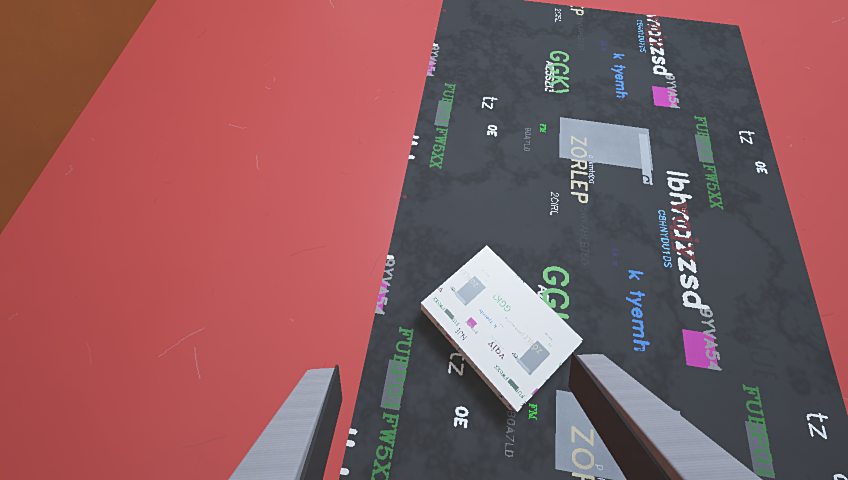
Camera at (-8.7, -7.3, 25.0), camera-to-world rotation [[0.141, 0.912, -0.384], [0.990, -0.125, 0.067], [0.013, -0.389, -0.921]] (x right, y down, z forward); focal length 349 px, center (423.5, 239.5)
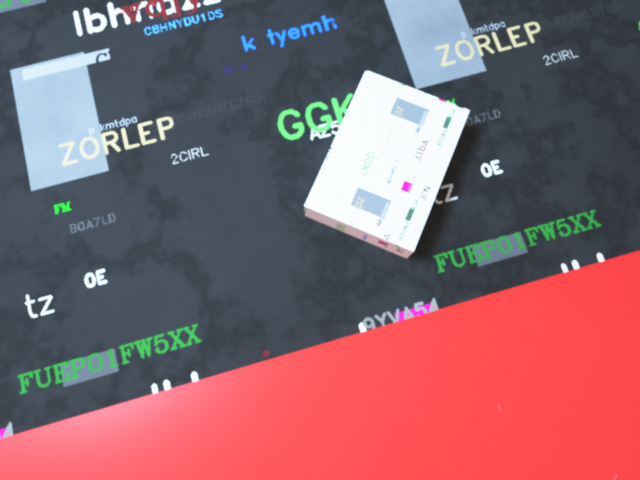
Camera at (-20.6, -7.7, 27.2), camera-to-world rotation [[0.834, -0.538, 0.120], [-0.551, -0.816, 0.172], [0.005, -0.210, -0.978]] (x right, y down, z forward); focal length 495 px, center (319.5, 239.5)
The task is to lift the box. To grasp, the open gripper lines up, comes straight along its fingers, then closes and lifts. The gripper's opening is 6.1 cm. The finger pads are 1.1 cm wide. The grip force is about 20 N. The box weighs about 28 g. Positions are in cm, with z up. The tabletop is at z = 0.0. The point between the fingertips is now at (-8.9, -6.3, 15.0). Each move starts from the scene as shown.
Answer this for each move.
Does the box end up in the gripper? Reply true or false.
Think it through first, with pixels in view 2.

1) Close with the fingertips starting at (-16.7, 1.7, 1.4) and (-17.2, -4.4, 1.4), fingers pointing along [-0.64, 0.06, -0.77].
Open fingertips: (283, 160) and (336, 256)
Their height above the table: 1.4 cm
Way in: clear.
The fingers overlap it by 1.3 cm from their tips.
They meet a corner or a slope.
That's too steep for friction to hold.
Answer: false

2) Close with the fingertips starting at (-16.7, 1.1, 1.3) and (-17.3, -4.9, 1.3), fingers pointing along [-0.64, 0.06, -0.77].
Open fingertips: (288, 169) and (342, 265)
Their height above the table: 1.3 cm
Way in: clear.
The fingers overlap it by 1.4 cm from their tips.
They meet a corner or a slope.
That's too steep for friction to hold.
Answer: false
